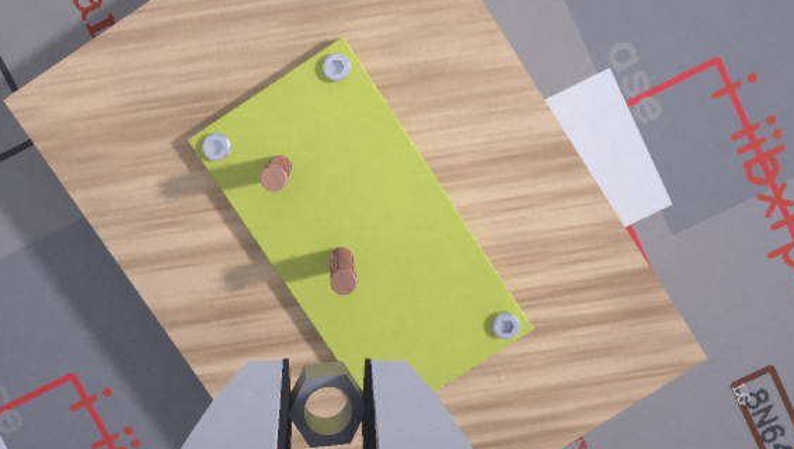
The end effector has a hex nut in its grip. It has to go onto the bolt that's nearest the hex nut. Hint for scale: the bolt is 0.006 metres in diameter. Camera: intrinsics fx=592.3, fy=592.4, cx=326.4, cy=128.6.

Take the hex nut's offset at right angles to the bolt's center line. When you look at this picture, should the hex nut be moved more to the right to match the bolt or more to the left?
right
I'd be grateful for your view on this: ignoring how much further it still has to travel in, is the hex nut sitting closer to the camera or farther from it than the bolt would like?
farther
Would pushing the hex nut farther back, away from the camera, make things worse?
Yes
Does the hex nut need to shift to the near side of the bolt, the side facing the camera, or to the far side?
near
